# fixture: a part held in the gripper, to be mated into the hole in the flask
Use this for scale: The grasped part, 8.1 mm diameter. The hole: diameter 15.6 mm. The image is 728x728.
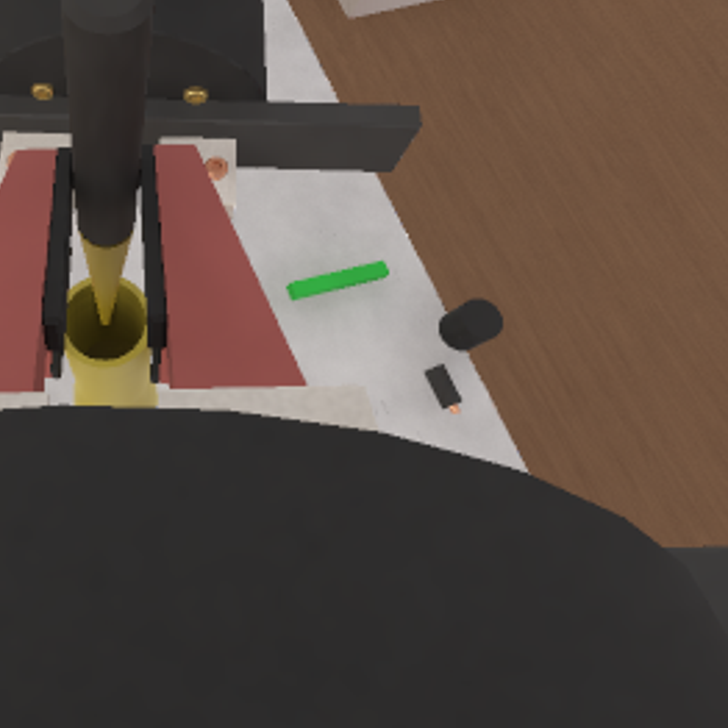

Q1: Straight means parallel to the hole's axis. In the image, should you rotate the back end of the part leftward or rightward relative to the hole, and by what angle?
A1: Leftward, 3°

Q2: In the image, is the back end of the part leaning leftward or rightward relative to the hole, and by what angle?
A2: Rightward, 3°

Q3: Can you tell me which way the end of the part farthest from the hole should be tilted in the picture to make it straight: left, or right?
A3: Left

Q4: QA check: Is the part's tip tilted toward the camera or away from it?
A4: The tip is tilted 2° toward the camera.

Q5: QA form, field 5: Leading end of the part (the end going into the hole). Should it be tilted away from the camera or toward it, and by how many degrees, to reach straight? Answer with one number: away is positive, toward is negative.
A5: 2°

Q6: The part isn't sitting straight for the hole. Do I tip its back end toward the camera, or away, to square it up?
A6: Toward
